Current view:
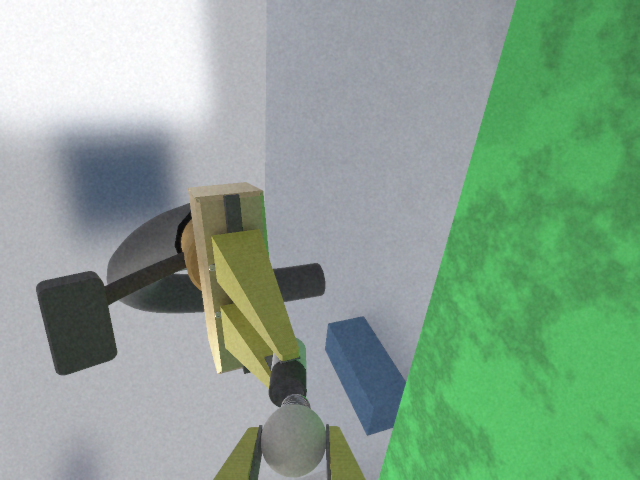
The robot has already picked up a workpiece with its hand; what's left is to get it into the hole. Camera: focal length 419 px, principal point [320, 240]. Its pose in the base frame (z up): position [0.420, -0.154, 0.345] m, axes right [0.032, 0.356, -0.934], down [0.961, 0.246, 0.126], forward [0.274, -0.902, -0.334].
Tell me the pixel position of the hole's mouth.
[287, 393]

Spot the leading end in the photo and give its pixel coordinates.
[295, 408]

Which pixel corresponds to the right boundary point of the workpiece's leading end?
[310, 408]

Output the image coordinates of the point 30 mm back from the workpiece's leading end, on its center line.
[293, 446]

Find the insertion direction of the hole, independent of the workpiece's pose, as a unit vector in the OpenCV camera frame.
[-0.04, -0.27, 0.96]

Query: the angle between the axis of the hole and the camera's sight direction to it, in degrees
36°

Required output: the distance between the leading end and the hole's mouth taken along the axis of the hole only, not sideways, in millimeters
8 mm

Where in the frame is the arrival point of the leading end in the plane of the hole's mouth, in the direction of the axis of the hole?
[296, 395]

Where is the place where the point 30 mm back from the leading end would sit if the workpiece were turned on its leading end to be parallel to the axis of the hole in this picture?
[294, 470]

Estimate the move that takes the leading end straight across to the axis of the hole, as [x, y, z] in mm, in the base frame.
[-1.1, -1.1, 3.2]

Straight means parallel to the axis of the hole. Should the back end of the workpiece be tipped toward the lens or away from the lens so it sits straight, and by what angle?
Away from the lens, 16°

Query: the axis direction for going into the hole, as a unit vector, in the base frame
[0.00, -0.95, -0.32]

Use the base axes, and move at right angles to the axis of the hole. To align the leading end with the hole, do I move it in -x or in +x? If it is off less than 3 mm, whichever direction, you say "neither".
neither

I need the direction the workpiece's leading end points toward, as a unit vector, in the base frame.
[0.27, -0.91, -0.30]

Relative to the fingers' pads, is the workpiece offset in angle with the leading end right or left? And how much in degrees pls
left, 2°
